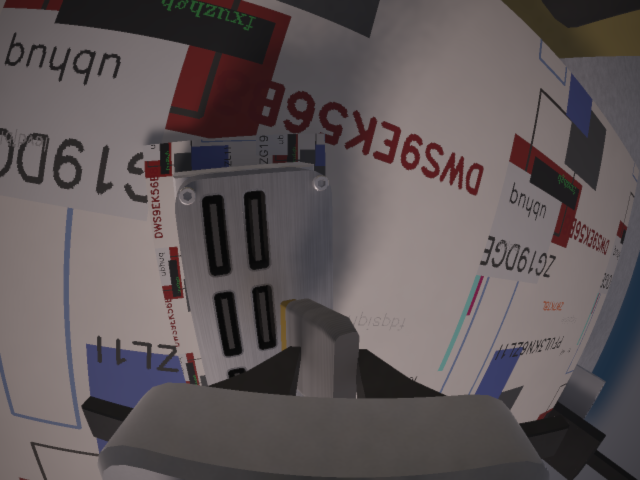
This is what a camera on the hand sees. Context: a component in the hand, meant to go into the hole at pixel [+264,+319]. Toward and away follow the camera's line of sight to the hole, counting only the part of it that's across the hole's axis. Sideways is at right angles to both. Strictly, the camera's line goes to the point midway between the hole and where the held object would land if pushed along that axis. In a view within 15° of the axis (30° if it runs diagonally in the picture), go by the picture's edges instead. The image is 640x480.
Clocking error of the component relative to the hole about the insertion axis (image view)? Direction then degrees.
CW 6 deg

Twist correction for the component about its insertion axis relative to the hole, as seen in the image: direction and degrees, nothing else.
counterclockwise 6°

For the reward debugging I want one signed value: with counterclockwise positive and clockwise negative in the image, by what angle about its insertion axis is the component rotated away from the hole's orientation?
-6°

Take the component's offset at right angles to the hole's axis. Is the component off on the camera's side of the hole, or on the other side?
the other side

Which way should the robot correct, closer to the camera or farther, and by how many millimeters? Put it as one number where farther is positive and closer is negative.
-5.2 mm

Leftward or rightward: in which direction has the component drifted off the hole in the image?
Rightward

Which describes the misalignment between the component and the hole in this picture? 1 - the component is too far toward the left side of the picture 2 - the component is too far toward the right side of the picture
2

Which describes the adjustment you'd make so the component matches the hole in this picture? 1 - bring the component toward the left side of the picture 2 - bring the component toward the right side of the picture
1

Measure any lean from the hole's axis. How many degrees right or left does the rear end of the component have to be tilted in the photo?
14° left.

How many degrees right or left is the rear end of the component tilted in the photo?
14° right.

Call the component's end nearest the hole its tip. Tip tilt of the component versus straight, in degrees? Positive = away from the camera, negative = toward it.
+3°

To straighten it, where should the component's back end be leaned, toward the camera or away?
It should be leaned away from the camera.
